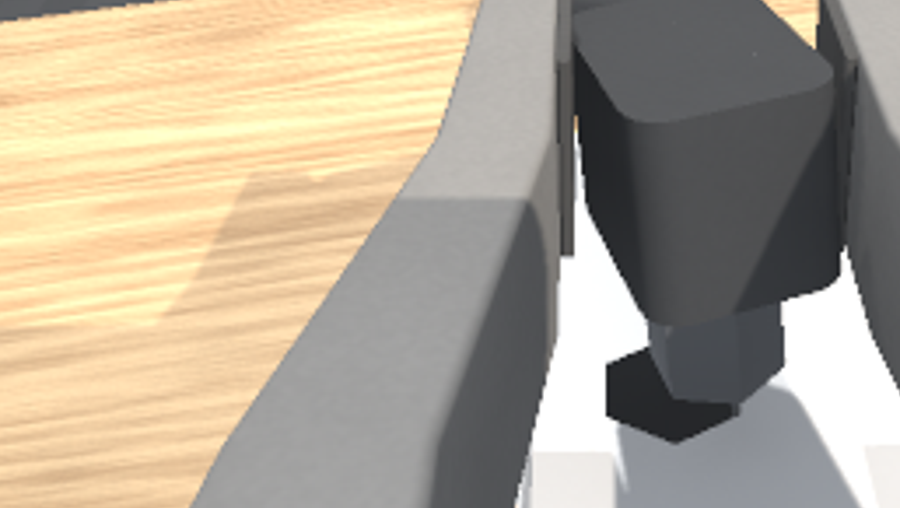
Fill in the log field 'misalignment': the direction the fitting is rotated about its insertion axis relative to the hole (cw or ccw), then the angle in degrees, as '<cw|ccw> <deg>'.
ccw 15

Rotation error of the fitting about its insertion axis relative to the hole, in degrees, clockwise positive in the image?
-15

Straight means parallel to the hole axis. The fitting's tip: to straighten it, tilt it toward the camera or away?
Away, by 2°.

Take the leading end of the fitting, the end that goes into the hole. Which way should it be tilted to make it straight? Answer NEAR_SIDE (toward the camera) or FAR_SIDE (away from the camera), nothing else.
FAR_SIDE

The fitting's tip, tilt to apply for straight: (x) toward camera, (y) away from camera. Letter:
y

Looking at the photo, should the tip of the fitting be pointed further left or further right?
It should be pointed further left.

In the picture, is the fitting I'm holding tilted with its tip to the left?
No

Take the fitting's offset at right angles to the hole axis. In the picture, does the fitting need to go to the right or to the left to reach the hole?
It needs to go to the left.
